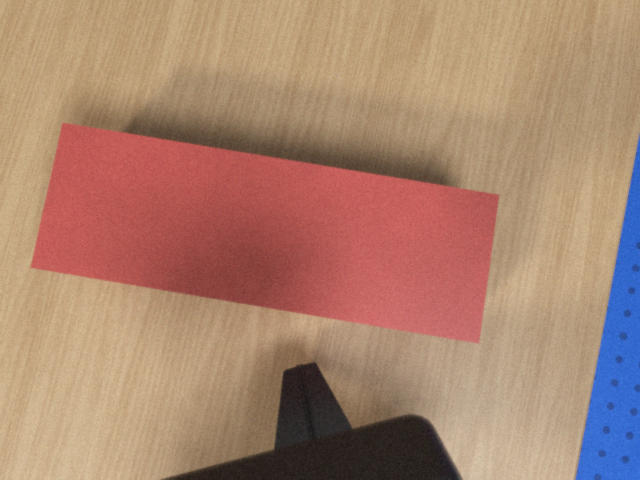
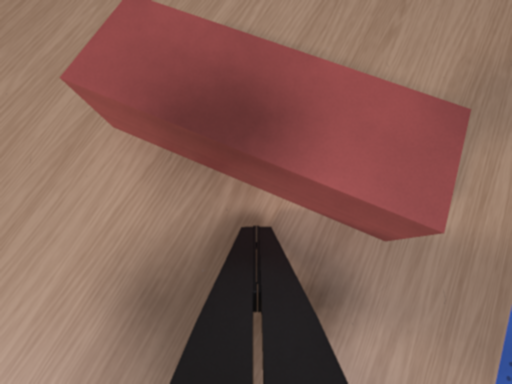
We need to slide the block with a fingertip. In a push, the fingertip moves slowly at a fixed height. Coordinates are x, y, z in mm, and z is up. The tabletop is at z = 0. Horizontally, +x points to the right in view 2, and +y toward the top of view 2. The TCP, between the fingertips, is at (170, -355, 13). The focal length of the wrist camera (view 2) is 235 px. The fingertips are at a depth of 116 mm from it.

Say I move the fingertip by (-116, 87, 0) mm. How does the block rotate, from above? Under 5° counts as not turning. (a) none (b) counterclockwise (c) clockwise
a

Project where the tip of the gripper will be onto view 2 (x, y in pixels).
(62, 88)

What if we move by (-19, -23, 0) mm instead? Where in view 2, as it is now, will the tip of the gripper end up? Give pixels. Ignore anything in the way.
(214, 284)

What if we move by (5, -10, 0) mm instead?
(266, 256)
